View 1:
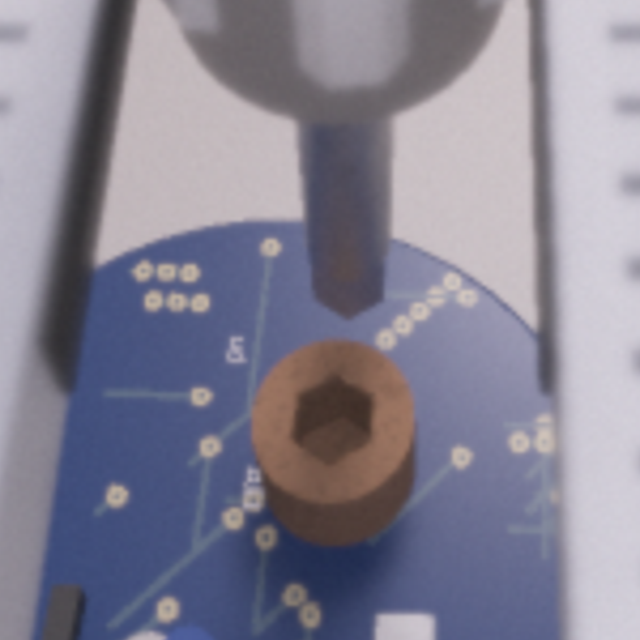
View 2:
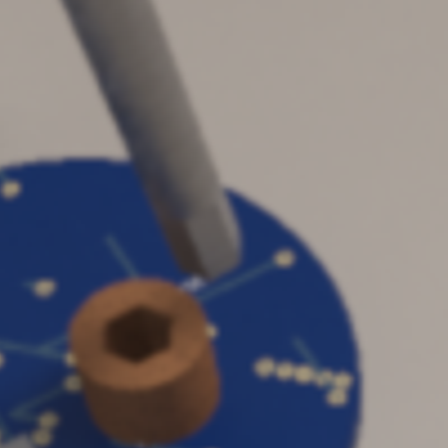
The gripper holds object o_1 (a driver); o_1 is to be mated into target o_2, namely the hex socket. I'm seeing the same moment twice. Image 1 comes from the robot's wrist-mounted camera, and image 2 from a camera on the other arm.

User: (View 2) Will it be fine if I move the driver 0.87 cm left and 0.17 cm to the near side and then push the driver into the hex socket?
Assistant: Not yet. Tilt the driver's rear end 7° right and 5° to the far side, pivoting on its tip. Twist it 2° clockwise, as seen from its rear end. Then make that move, and guide it straight in.
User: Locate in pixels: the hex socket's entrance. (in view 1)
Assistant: (332, 418)
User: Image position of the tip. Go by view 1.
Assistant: (349, 281)
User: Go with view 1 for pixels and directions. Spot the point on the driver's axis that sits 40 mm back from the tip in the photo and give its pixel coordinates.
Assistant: (343, 73)
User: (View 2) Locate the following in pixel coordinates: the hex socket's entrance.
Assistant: (137, 333)
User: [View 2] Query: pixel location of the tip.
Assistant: (210, 254)
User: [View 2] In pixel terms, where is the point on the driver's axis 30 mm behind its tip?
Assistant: (119, 31)
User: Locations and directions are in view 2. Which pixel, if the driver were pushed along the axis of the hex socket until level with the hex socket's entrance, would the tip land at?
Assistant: (220, 302)
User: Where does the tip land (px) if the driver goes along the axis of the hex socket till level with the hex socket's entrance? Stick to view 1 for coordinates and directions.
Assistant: (353, 318)
